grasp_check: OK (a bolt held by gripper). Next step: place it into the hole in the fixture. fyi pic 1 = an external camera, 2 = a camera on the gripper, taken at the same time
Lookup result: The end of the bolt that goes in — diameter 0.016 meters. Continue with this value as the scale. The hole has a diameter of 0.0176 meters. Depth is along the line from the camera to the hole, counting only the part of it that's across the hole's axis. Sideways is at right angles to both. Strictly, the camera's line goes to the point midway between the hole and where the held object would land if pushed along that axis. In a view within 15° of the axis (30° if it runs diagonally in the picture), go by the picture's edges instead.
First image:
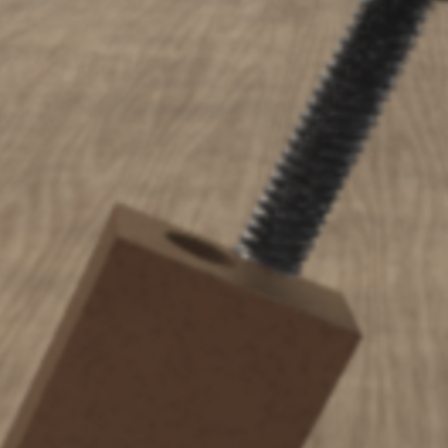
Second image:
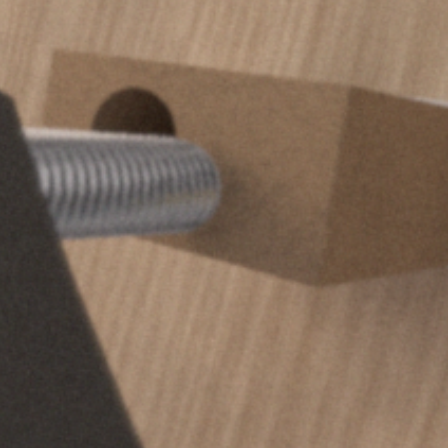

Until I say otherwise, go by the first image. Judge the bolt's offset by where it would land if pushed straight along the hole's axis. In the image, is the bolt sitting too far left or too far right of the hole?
Right
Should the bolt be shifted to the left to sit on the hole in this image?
Yes
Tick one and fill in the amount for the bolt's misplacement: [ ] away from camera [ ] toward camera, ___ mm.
Toward camera, 4.3 mm
